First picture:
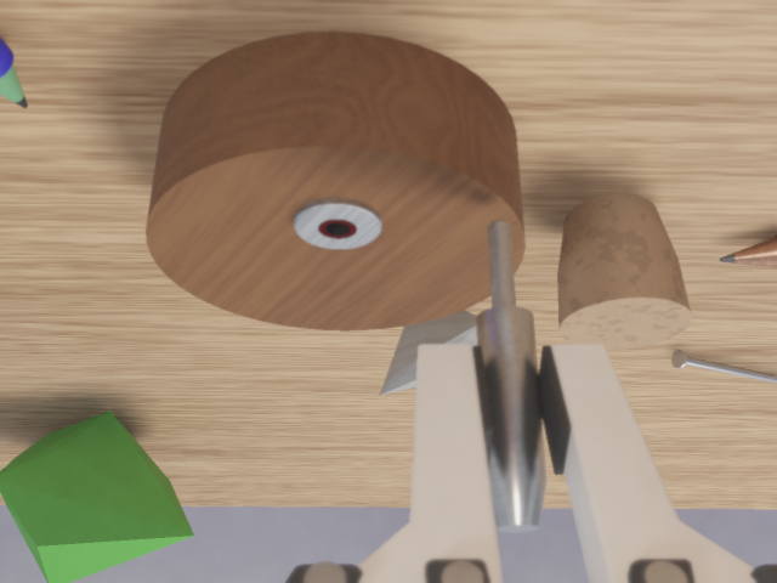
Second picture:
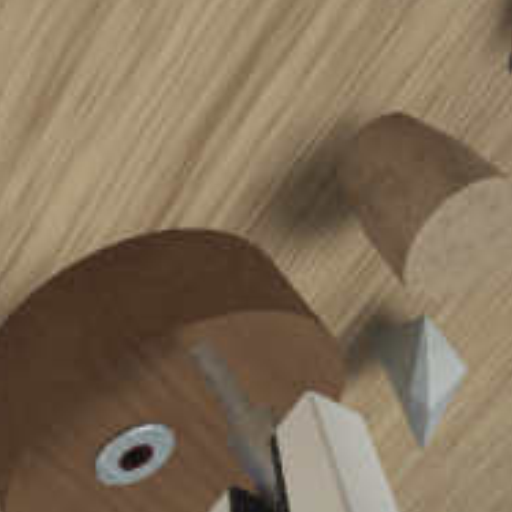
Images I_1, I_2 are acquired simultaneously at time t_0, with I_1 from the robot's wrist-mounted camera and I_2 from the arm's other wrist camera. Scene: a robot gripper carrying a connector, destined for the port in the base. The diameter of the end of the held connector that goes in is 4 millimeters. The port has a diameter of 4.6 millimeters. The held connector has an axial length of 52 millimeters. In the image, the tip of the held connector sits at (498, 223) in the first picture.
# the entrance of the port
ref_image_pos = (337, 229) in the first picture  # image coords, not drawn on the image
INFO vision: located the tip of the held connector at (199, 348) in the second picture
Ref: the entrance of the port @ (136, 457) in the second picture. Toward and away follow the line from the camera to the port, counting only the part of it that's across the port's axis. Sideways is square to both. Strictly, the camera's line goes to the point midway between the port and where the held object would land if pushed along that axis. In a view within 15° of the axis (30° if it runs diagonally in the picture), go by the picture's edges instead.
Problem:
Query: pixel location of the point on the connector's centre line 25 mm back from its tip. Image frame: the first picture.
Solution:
(507, 357)

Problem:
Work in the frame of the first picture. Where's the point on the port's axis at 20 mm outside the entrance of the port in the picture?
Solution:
(334, 329)

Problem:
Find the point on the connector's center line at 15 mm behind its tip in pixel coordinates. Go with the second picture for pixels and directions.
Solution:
(243, 413)

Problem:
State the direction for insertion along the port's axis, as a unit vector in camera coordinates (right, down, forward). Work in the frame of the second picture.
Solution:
[-0.42, -0.70, 0.58]

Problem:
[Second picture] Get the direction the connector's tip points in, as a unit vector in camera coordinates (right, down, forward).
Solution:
[-0.42, -0.70, 0.58]

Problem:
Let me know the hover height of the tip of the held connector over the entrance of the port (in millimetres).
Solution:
2.5

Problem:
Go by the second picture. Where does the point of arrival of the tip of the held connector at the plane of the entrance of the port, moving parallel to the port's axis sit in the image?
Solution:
(192, 338)

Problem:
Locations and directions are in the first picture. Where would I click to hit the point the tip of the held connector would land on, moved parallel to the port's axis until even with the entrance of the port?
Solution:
(497, 211)

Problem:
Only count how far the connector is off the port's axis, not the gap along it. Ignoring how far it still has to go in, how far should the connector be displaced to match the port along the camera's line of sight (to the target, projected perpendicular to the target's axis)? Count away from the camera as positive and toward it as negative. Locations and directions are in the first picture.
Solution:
+5.0 mm

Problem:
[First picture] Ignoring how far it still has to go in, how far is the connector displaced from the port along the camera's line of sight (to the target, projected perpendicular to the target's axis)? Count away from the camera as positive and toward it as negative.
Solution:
-5.0 mm

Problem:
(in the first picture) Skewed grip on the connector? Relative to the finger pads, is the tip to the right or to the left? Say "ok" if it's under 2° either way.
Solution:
ok

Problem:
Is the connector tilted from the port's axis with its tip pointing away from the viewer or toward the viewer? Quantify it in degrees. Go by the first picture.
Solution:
0°

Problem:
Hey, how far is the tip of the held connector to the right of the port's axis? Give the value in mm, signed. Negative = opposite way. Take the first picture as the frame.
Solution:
28.7
